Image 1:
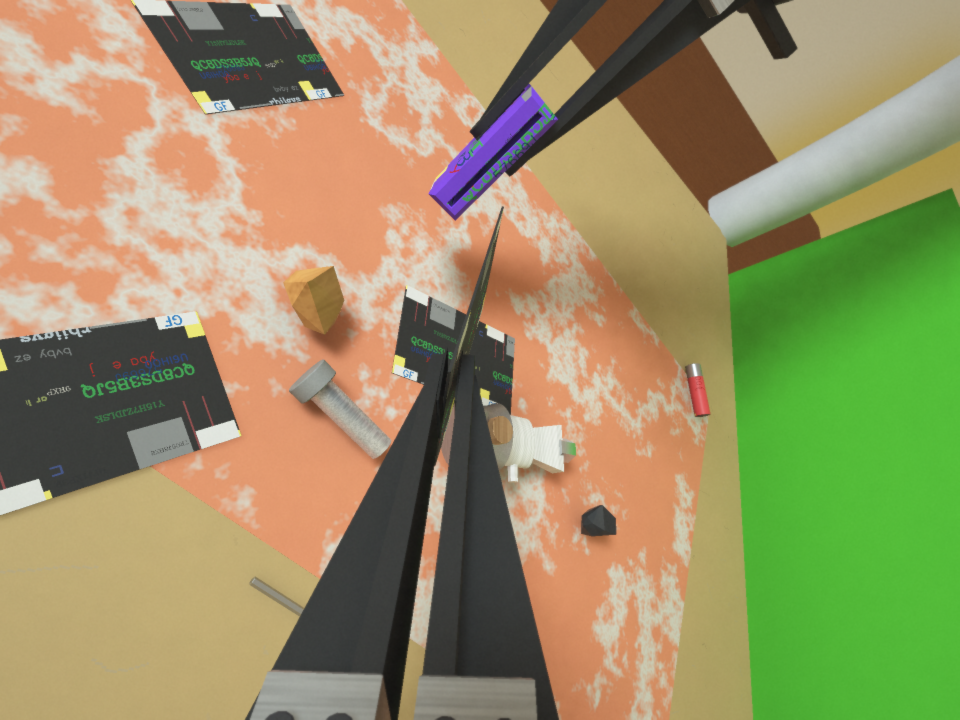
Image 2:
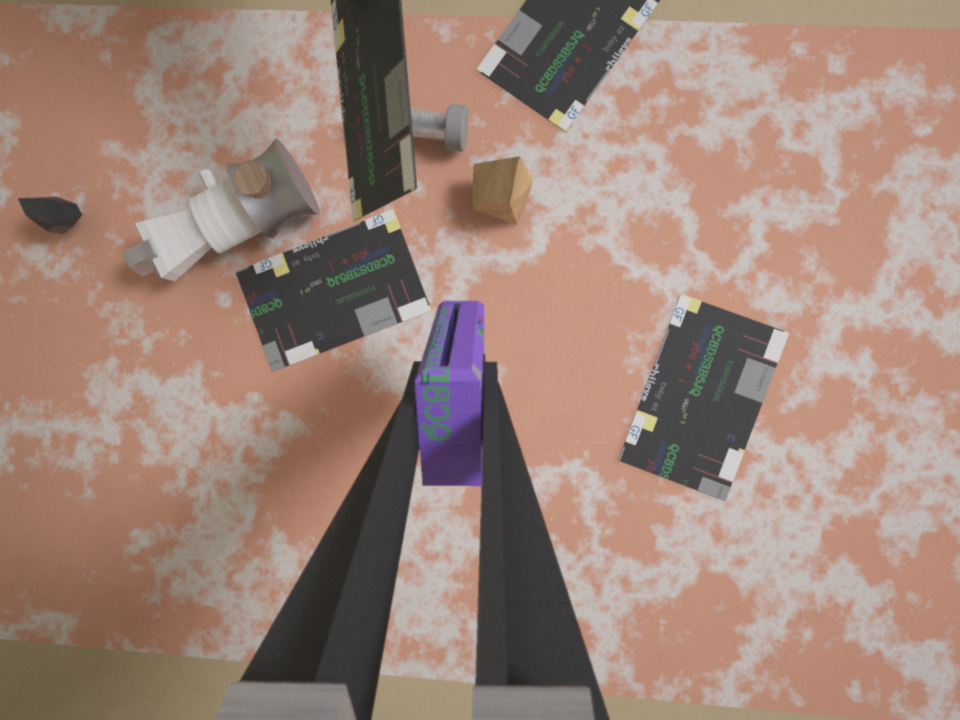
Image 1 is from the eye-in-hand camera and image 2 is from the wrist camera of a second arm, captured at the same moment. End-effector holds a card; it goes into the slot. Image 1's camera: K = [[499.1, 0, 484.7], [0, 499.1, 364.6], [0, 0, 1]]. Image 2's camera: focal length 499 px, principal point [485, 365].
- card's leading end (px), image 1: [491, 261]
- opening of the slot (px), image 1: [492, 162]
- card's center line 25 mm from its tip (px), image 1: [479, 299]
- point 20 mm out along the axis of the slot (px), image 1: [492, 171]
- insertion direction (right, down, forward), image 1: [0.02, -0.54, 0.84]
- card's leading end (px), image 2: [380, 207]
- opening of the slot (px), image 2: [451, 328]
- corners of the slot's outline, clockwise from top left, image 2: [453, 301], [460, 301], [447, 365], [438, 365]
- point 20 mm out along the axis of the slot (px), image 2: [449, 267]
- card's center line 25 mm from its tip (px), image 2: [373, 129]
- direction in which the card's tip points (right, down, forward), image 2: [0.07, 0.99, 0.12]
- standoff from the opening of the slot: 34.6 mm
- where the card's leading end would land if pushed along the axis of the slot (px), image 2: [389, 305]
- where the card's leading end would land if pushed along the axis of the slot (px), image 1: [492, 235]

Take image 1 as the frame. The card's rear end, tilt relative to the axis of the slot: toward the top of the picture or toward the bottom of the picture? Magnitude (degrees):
down, 16°

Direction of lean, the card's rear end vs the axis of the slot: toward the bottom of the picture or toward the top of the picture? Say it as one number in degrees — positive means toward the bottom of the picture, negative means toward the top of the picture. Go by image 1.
16

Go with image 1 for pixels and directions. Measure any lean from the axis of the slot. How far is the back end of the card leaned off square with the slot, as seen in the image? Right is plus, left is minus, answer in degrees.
-10°

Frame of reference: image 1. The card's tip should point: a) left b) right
a

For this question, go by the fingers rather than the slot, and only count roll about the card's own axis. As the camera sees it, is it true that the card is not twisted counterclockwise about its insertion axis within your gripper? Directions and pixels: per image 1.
Yes

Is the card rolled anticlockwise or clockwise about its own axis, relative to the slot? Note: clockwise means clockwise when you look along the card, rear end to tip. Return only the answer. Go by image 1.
anticlockwise

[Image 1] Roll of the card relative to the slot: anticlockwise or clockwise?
anticlockwise

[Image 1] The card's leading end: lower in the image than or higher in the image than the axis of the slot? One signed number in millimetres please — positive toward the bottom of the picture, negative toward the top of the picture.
33.7

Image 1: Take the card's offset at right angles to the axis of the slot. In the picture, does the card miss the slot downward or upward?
It misses downward in the picture.
